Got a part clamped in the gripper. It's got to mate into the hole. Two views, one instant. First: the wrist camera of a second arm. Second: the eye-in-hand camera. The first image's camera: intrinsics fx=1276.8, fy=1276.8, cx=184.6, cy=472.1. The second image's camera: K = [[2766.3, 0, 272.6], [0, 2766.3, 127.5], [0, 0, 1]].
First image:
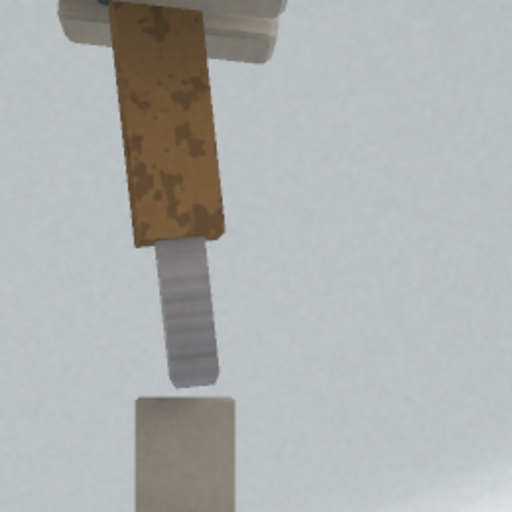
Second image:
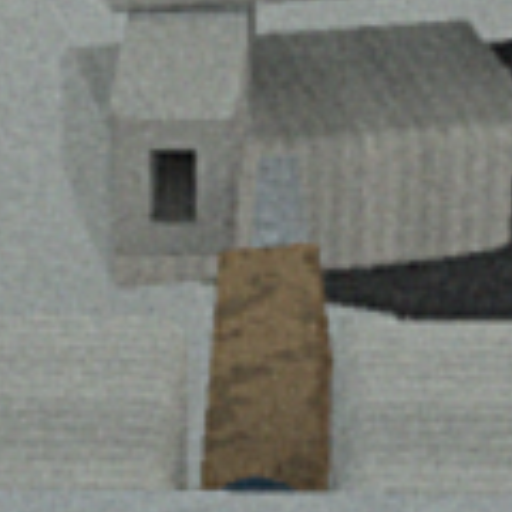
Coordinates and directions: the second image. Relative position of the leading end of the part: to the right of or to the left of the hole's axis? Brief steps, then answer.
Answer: Tip at (282, 180), hole at (172, 186)
Gap along the axis ≈ 0.8 mm
Pushed straight in, it lands at (283, 174)
Its miss has a component of 109.0 px right
Scale that way ≈ 19.29 px/mm
Offset = 109.0 / 19.29 = 5.7 mm
Final answer: Right
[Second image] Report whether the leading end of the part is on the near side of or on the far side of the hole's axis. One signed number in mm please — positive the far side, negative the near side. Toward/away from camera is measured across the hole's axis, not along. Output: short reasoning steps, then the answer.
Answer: The second image: tip at (282, 180), hole at (172, 186)
The first image: tip at (195, 386), hole at (185, 396)
Let g be the gap along the axis, d the offset away from the second image's camera, and s the offset to the right in the second image
s ≈ 5.7 mm
In the second image it looks -1.1 mm out along the axis: 0.42 g + 0.91 d - 0.04 s = -1.1
In the first image it looks 0.8 mm out along the axis: 1.0 g = 0.8
Solving: g = 0.8 mm, d = -1.3 mm
Final answer: -1.3
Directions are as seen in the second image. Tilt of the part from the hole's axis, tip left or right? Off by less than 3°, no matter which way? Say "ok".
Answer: ok
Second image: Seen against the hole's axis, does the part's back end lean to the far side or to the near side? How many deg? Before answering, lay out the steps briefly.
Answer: Tip at (282, 180)
20 mm back along its center line: (272, 406)
If it were straight, that would be at (271, 364)
The difference has a component of 42.5 px to the far side
At about 19.56 px/mm, that's 42.5 / 19.56 = 2.2 mm
Its back end leans asin(2.2 / 20) = 6° that way, so its tip points to the near side
Final answer: Far side, 6°
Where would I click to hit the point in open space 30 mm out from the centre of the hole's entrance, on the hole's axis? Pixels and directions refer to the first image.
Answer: (185, 38)
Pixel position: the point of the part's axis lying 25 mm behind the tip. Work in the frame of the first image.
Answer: (161, 74)
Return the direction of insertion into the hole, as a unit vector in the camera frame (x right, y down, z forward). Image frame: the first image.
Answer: [0.00, 1.00, 0.05]
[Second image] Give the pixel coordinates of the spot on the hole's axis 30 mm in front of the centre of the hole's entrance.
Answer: (128, 483)
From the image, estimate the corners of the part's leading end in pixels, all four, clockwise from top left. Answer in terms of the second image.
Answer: (263, 156), (295, 153), (301, 204), (270, 206)
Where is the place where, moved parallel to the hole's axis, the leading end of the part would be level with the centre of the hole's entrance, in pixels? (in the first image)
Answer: (195, 396)
